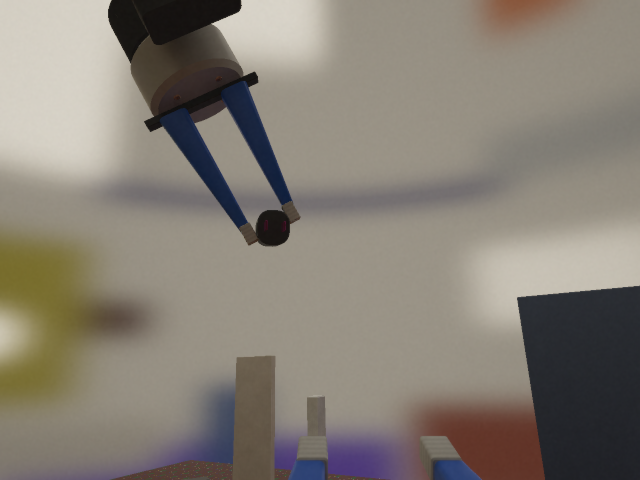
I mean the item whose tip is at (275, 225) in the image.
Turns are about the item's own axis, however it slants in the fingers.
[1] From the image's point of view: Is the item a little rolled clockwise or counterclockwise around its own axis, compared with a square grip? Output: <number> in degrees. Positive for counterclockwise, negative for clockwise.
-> -29.7
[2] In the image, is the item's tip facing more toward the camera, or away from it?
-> Toward
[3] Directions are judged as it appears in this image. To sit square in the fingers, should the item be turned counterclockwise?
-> Yes
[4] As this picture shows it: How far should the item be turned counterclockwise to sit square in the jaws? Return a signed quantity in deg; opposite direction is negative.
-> 29.7
